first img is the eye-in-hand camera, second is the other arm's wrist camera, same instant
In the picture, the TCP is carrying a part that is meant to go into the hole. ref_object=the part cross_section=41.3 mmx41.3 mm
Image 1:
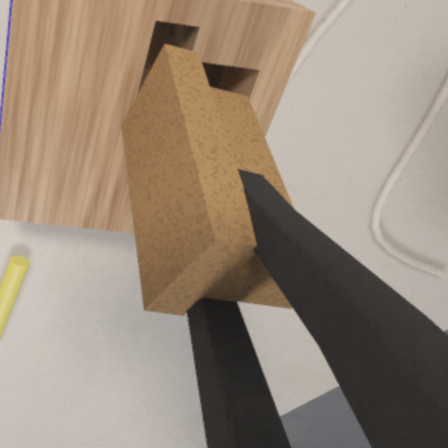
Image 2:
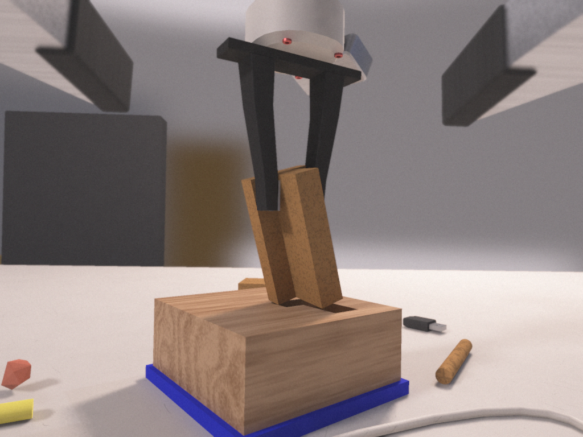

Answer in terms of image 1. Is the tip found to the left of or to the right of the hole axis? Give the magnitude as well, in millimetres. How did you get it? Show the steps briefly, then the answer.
Tip at (190, 99), hole at (197, 85)
Gap along the axis ≈ 5.7 mm
Pushed straight in, it lands at (186, 93)
Its miss has a component of 9.4 px to the left
Scale that way ≈ 2.5 px/mm
Offset = 9.4 / 2.5 = 3.8 mm
Answer: left, 3.8 mm
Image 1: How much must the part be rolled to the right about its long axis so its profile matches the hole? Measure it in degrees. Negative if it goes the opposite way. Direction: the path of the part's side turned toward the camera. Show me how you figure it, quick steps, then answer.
Across its tip, its midline runs from (141, 87) to (237, 110)
Matched to the hole, that would run from (138, 93) to (240, 105)
So it's rolled about 8° to the right
Answer: -8
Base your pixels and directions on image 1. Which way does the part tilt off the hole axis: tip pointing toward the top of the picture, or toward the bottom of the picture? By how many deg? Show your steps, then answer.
Tip at (190, 99)
50 mm back along its center line: (219, 204)
If it were straight, that would be at (233, 167)
The difference has a component of 41.4 px toward the bottom of the picture
At about 2.76 px/mm, that's 41.4 / 2.76 = 15.0 mm
Its rear end leans asin(15.0 / 50) = 17° that way, so its tip points toward the top of the picture
Answer: up, 17°
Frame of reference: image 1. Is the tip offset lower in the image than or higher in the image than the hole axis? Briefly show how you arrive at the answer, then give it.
Tip at (190, 99), hole at (197, 85)
Gap along the axis ≈ 5.7 mm
Pushed straight in, it lands at (186, 93)
Its miss has a component of 8.3 px toward the bottom of the picture
Scale that way ≈ 2.36 px/mm
Offset = 8.3 / 2.36 = 3.5 mm
Answer: lower
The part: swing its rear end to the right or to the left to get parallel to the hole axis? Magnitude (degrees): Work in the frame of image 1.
right, 1°
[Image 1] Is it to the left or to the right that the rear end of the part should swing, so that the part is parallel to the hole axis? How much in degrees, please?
right, 1°
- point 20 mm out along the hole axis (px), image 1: (212, 106)
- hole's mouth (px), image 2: (320, 304)
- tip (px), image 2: (312, 295)
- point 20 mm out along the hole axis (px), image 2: (321, 272)
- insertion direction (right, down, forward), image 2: [-0.02, 1.00, -0.01]
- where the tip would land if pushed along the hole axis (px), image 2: (312, 304)
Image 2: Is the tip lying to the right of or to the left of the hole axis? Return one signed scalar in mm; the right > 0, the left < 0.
-5.1
